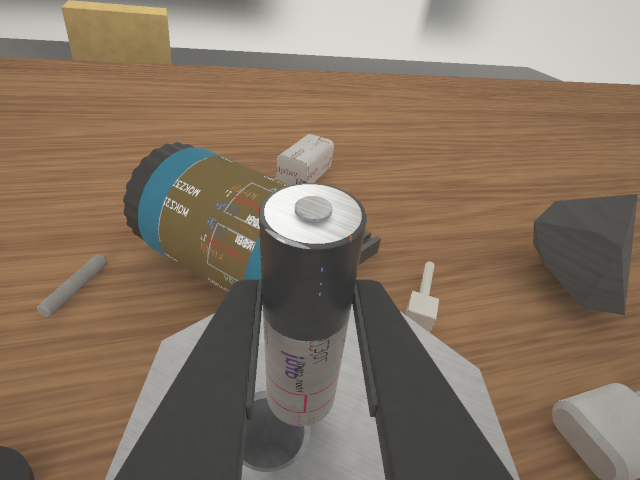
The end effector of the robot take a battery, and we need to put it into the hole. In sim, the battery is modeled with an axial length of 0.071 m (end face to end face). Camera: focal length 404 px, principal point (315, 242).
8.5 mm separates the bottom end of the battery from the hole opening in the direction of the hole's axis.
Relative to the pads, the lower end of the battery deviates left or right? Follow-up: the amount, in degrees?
left, 1°
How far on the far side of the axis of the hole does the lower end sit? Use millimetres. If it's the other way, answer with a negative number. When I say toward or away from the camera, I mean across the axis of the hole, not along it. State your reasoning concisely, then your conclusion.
Lower end at (300, 392), hole at (268, 427)
Gap along the axis ≈ 8.5 mm
Pushed straight in, it lands at (298, 408)
Its miss has a component of 22.9 px away from the camera
Scale that way ≈ 3.03 px/mm
Offset = 22.9 / 3.03 = 7.6 mm
Answer: 7.6
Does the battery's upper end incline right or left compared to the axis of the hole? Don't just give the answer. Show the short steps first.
Lower end at (300, 392)
50 mm back along its center line: (308, 281)
If it were straight, that would be at (321, 270)
The difference has a component of 11.4 px left
At about 4.33 px/mm, that's 11.4 / 4.33 = 2.6 mm
Its upper end leans asin(2.6 / 50) = 3° that way, so its lower end points right
Answer: left
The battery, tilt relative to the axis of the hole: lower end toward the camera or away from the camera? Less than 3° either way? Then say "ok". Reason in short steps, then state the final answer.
Lower end at (300, 392)
50 mm back along its center line: (308, 281)
If it were straight, that would be at (321, 270)
The difference has a component of 12.5 px toward the camera
At about 2.86 px/mm, that's 12.5 / 2.86 = 4.4 mm
Its upper end leans asin(4.4 / 50) = 5° that way, so its lower end points away from the camera
Answer: away
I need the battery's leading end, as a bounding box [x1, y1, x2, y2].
[266, 362, 334, 426]
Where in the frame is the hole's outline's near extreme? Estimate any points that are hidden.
(262, 465)
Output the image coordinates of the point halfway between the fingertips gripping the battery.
(307, 285)
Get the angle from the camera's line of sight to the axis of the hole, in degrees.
29°
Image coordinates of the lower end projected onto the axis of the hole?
(270, 412)
